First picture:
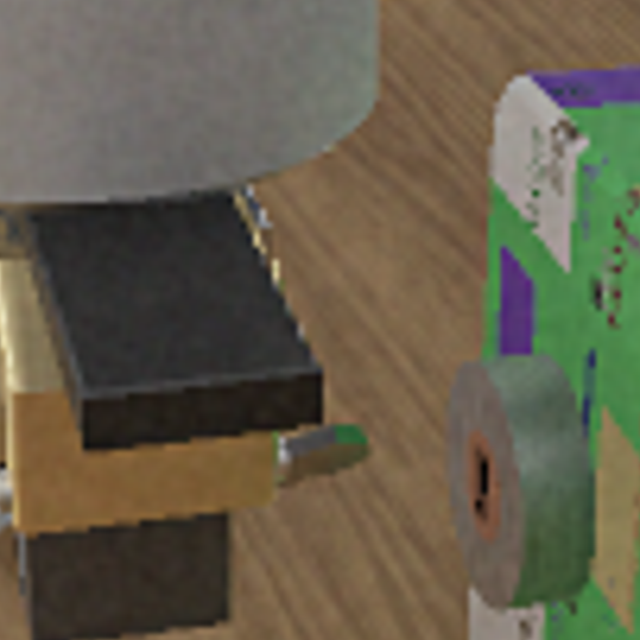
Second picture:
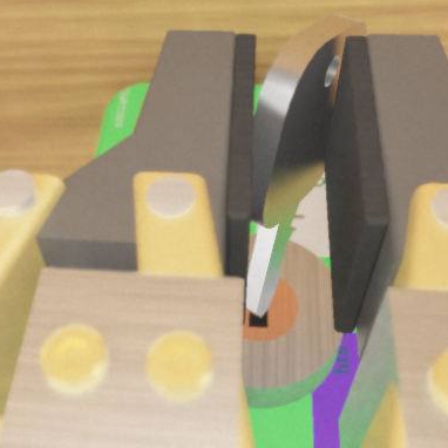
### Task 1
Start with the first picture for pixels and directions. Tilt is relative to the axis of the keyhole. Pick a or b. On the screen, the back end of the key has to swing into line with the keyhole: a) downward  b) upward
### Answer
b

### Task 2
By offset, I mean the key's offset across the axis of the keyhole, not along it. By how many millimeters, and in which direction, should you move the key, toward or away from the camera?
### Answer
5 mm away from the camera

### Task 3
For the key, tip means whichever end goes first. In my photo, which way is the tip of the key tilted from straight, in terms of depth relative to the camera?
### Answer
Toward the camera

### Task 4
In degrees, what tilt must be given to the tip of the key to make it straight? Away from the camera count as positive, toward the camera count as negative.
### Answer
+18°

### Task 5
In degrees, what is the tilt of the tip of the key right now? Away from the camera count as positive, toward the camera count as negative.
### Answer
-18°

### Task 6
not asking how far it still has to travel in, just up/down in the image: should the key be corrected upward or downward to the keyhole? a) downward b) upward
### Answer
a
